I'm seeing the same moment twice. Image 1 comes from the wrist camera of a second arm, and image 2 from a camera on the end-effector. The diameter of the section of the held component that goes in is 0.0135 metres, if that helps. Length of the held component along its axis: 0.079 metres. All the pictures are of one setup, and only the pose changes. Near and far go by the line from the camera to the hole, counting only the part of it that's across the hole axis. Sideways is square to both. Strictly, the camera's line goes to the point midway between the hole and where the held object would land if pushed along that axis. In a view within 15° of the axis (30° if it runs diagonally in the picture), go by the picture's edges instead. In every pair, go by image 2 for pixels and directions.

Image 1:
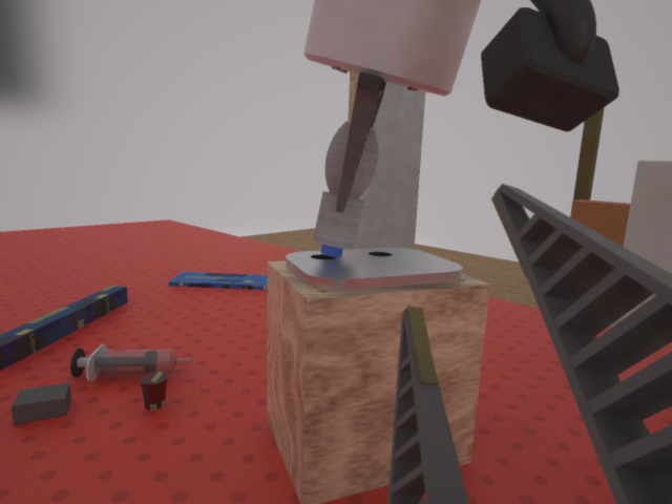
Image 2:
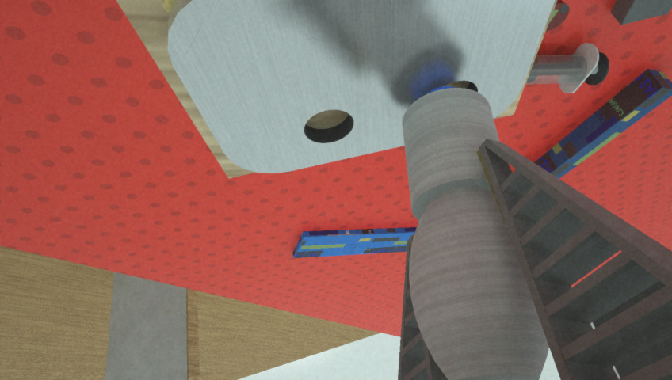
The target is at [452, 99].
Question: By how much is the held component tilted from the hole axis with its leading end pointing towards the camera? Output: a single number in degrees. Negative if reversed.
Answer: -6
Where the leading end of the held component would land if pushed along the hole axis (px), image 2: [440, 97]
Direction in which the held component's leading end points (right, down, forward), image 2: [0.00, -0.85, 0.53]

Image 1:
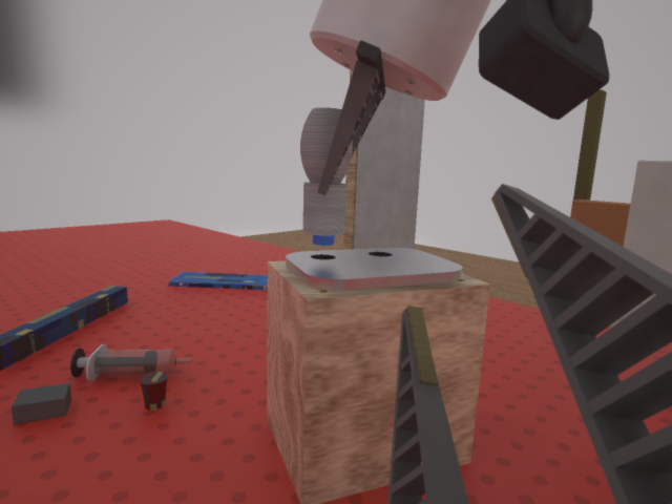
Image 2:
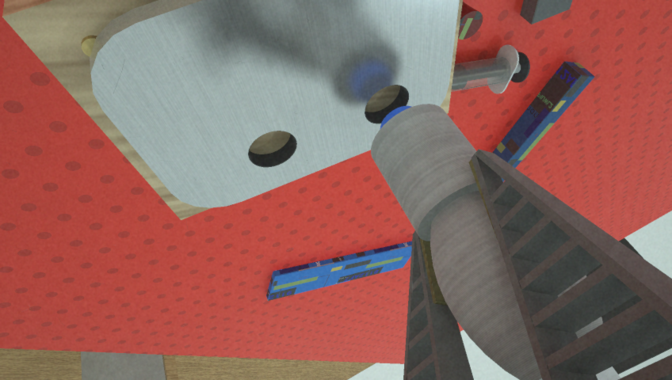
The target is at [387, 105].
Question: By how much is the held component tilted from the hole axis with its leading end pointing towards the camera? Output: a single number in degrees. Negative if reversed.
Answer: 0
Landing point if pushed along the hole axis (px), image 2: [387, 105]
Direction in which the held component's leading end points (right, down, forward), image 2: [-0.37, -0.75, 0.55]

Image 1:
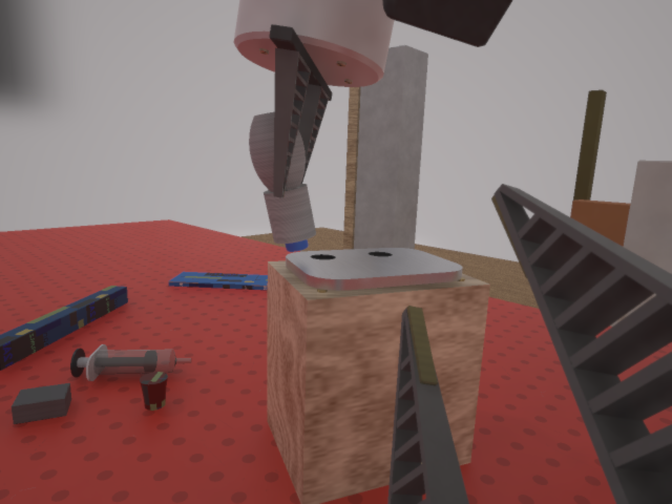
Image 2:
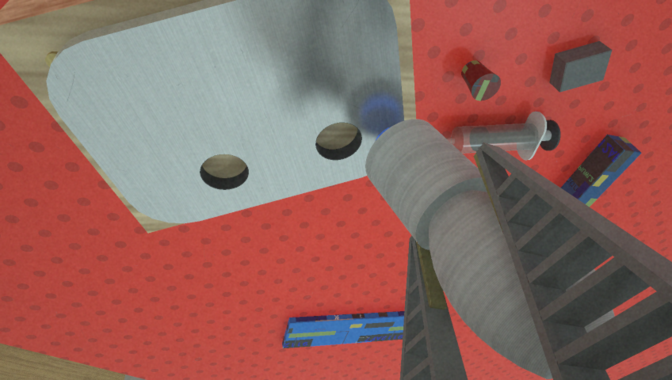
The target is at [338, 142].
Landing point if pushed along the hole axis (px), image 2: [386, 131]
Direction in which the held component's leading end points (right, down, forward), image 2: [-0.40, -0.61, 0.68]

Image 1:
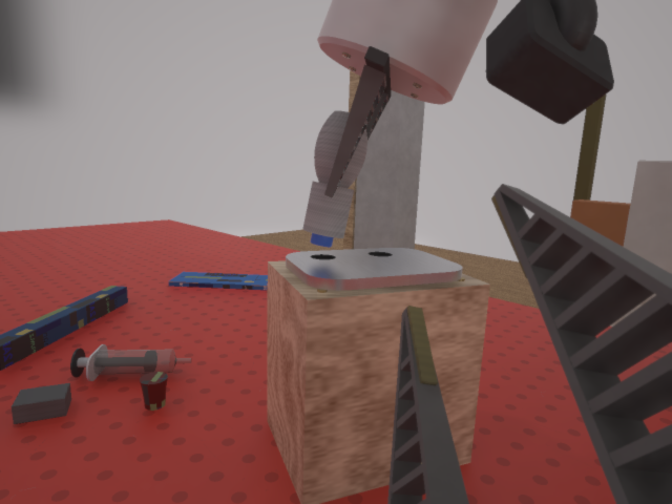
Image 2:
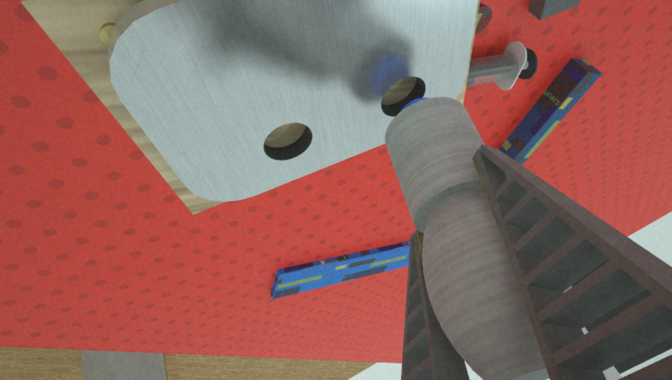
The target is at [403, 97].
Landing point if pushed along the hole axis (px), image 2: [407, 97]
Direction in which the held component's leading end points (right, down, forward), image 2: [-0.19, -0.79, 0.58]
